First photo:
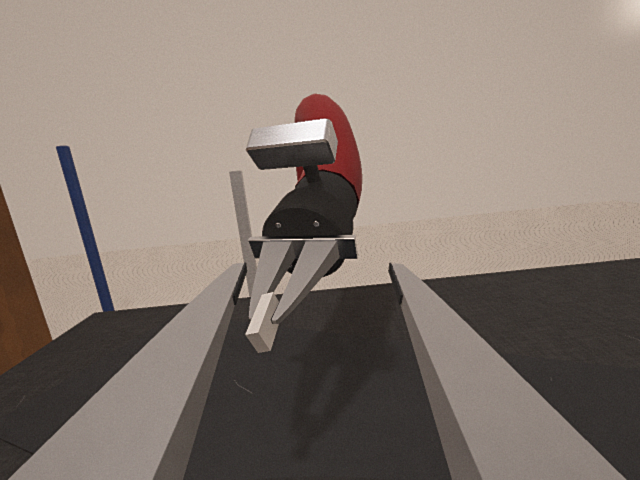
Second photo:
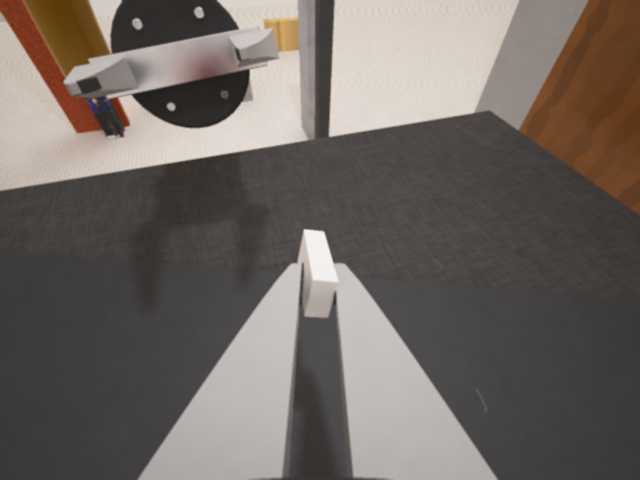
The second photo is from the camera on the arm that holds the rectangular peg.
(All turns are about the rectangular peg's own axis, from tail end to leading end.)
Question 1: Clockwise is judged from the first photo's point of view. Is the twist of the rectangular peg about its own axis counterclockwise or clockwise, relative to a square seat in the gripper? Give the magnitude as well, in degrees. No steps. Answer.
Counterclockwise, 11°

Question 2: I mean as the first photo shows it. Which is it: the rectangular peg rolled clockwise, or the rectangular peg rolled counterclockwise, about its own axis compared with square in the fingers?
Counterclockwise
